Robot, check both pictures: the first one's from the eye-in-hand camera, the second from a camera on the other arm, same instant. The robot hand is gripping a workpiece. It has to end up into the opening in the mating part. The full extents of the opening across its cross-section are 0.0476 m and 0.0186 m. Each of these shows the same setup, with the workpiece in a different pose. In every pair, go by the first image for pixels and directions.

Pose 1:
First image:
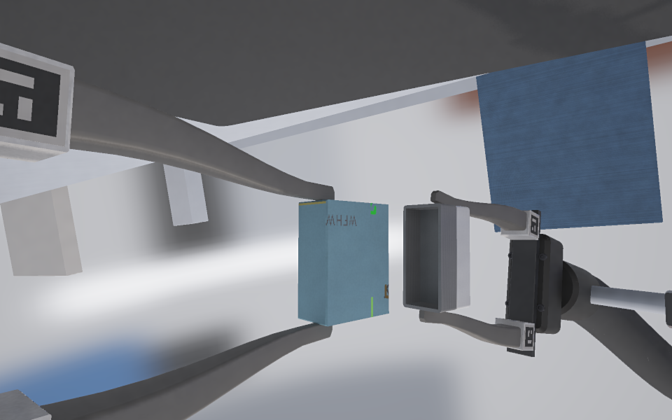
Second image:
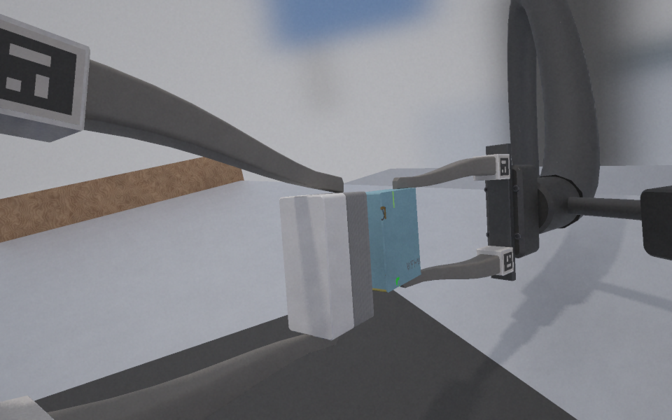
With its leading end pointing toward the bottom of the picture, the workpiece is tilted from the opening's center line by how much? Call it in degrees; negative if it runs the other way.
-1
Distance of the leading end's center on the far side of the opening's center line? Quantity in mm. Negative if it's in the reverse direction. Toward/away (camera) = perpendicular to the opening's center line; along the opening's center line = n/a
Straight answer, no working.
7
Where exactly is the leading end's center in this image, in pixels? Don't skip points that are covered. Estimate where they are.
(374, 257)
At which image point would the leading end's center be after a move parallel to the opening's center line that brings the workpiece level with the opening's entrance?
(409, 256)

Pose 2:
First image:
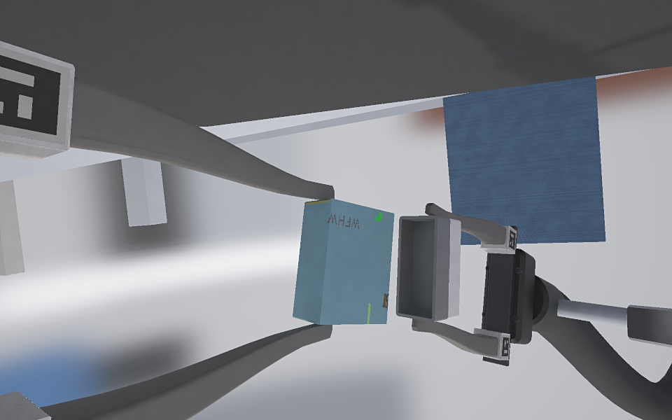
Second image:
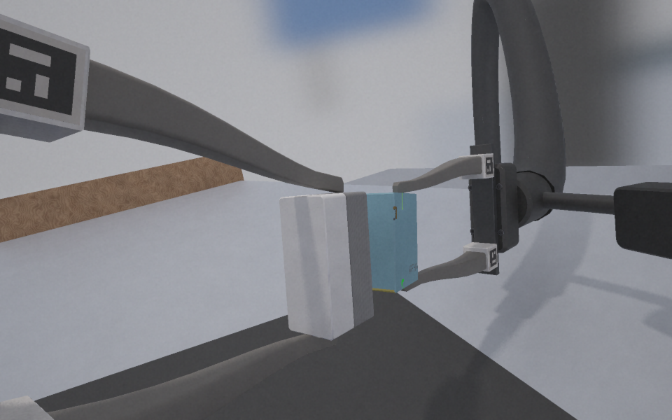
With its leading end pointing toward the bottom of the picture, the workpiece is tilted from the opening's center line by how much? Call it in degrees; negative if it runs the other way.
4
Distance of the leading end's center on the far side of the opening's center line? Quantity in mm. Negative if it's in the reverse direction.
3
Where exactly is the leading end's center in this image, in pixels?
(376, 266)
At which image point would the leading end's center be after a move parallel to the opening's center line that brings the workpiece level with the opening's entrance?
(410, 266)

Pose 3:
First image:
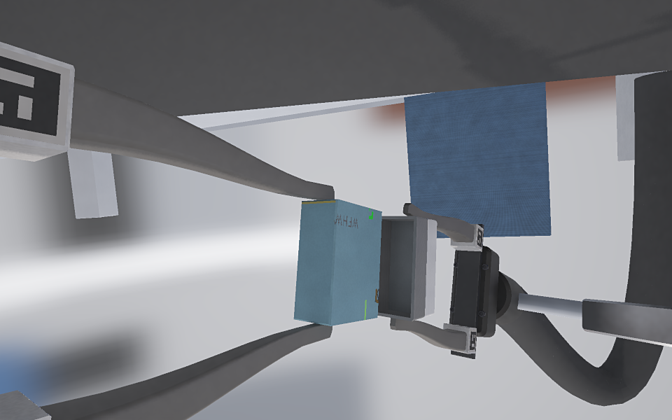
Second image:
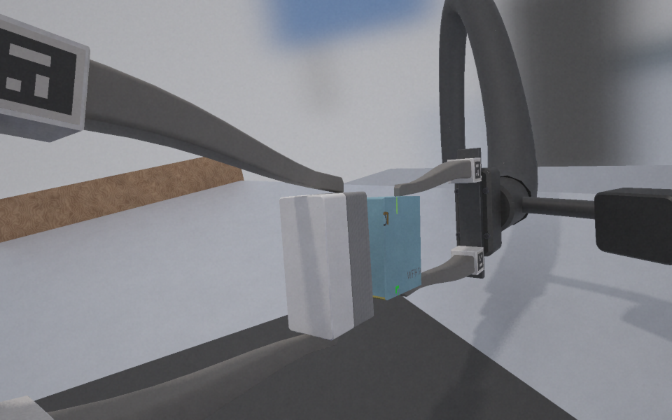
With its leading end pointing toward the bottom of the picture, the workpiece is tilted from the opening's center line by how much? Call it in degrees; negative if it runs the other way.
2
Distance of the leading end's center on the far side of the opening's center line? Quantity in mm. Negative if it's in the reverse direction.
4
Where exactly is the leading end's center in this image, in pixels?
(363, 262)
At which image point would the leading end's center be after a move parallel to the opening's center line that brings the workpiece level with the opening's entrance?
(386, 262)

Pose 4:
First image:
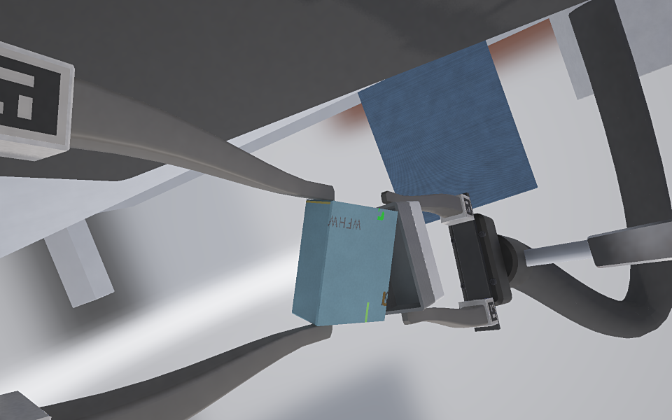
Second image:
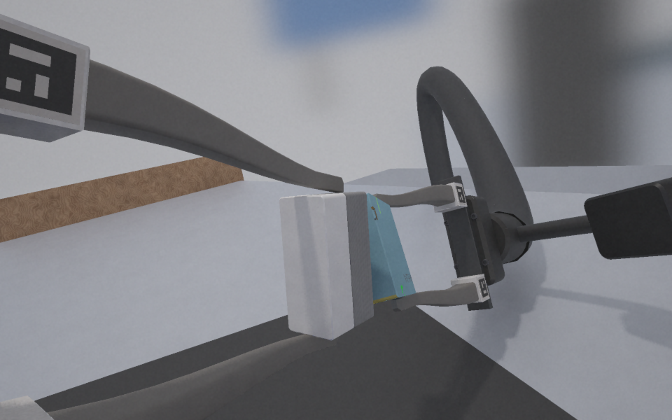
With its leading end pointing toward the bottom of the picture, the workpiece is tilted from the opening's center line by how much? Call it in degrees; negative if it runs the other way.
14
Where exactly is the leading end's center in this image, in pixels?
(377, 262)
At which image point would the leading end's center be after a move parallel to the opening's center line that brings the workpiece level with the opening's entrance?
(389, 258)
